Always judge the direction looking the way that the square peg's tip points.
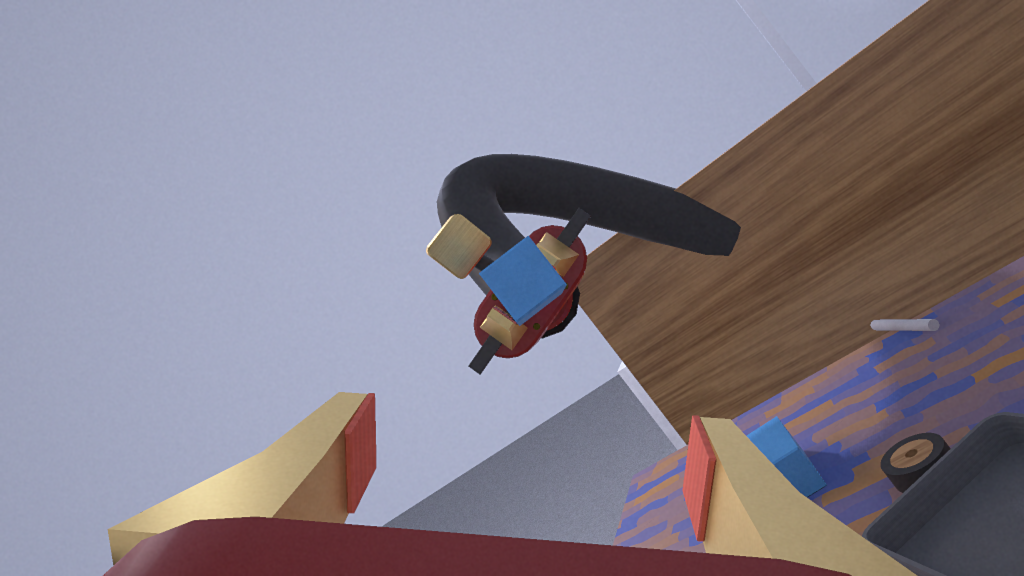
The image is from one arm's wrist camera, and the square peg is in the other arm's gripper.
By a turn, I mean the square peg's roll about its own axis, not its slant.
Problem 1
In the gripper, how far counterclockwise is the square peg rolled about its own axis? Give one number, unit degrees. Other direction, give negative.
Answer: +17
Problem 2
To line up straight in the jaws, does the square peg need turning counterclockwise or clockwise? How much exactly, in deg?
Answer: 17° clockwise
